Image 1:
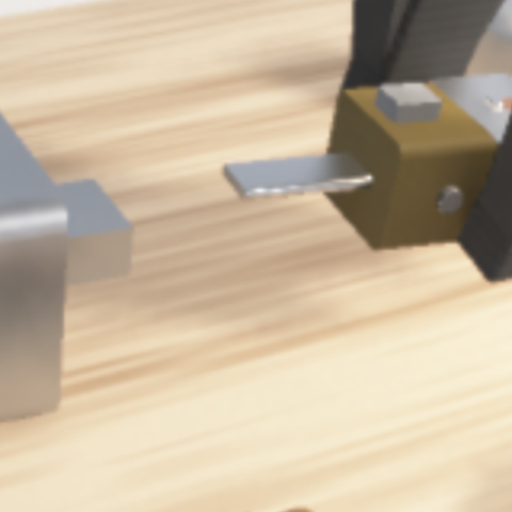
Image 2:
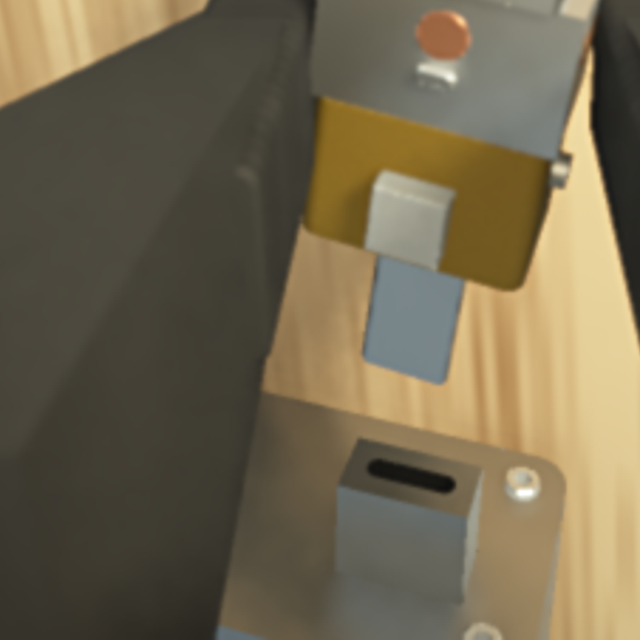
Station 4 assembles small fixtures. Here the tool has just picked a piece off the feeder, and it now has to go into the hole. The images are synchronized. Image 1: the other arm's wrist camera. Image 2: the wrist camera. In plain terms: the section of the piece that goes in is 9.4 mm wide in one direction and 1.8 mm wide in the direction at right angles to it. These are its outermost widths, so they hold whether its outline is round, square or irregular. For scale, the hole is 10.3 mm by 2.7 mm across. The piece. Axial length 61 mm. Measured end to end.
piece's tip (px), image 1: (232, 181)
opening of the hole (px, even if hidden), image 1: (111, 226)
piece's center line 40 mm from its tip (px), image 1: (489, 157)
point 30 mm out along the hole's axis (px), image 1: (303, 196)
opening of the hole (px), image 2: (411, 476)
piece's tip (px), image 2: (404, 368)
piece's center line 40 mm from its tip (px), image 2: (463, 19)
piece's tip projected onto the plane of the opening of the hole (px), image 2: (398, 502)
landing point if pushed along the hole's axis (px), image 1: (112, 199)
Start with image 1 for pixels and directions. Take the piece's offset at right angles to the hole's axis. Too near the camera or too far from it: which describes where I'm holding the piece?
Too near the camera.
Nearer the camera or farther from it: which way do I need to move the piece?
Farther from it.
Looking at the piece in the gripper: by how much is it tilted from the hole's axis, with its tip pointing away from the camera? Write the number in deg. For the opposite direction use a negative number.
5
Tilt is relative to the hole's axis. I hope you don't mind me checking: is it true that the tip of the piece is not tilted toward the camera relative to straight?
Yes
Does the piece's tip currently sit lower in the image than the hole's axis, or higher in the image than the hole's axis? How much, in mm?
higher, 4 mm
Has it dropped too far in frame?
No
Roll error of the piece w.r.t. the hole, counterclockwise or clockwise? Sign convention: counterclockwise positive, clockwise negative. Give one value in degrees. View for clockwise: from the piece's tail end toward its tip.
-1
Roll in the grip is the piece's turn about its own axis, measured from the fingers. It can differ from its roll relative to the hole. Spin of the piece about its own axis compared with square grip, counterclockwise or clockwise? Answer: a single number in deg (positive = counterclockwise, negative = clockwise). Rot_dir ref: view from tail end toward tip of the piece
-15
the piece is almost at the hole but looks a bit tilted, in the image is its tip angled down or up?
its tip is angled up.
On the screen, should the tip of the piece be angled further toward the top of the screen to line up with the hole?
No
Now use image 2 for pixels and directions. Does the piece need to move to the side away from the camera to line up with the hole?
Yes
